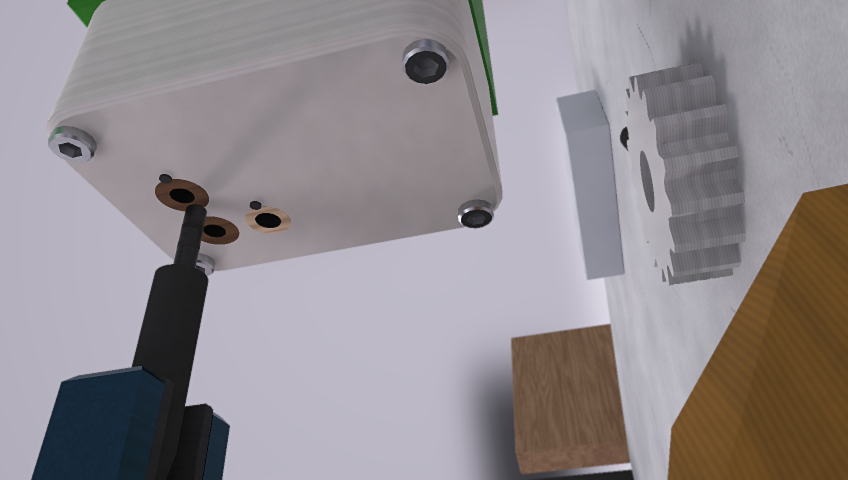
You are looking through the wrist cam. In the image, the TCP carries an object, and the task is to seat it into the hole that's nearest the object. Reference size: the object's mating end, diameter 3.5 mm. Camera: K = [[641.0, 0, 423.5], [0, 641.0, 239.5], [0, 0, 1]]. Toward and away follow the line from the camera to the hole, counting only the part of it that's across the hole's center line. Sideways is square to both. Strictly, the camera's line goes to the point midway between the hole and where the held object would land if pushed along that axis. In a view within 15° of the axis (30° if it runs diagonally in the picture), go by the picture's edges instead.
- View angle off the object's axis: 54 deg
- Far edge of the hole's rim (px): [180, 202]
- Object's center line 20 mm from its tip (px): [174, 311]
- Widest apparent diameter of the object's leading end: 15 px
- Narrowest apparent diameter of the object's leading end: 8 px
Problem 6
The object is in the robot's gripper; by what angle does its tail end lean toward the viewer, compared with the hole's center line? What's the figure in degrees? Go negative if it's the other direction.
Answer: 0
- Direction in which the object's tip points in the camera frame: [-0.03, -0.82, 0.57]
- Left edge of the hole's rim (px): [169, 192]
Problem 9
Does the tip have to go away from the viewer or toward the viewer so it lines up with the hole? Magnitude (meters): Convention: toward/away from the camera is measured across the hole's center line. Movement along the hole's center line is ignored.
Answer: 0.0008 m toward
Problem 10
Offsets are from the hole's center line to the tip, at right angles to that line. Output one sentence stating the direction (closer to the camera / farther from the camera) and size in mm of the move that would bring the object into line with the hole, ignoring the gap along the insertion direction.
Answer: Move it 0.8 mm closer to the camera.
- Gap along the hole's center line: 0.0014 m
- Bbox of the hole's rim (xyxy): [169, 188, 194, 203]
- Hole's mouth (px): [182, 195]
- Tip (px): [196, 208]
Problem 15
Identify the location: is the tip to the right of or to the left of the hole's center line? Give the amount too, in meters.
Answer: 0.0028 m right
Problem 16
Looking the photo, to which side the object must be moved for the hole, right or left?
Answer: Left
